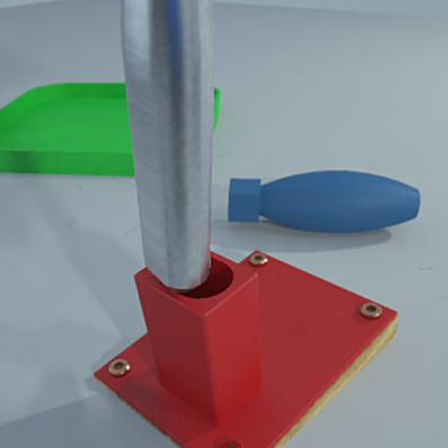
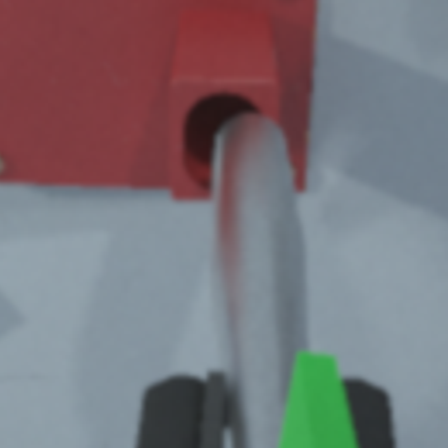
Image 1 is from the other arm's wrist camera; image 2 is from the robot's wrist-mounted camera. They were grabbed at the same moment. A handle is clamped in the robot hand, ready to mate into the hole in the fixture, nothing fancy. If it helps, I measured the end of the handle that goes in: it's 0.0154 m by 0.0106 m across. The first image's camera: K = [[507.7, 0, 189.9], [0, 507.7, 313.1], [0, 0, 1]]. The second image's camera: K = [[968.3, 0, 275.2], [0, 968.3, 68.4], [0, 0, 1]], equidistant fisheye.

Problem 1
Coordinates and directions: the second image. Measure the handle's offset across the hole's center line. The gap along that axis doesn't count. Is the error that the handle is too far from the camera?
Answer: Yes
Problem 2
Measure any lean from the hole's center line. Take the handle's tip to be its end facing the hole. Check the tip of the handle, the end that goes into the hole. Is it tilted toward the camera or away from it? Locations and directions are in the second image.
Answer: Away from it
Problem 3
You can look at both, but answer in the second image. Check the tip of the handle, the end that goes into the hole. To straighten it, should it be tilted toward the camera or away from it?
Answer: Toward the camera
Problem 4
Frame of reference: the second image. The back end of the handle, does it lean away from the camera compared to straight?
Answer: No
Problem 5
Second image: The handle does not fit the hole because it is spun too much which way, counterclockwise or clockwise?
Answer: clockwise
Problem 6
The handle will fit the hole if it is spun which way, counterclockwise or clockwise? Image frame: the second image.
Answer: counterclockwise
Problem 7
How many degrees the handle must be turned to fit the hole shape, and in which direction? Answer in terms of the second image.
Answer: 7° counterclockwise
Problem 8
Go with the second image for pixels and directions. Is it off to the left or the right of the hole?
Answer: right
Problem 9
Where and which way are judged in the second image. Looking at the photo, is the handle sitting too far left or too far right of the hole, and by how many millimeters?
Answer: Too far right, 4 mm
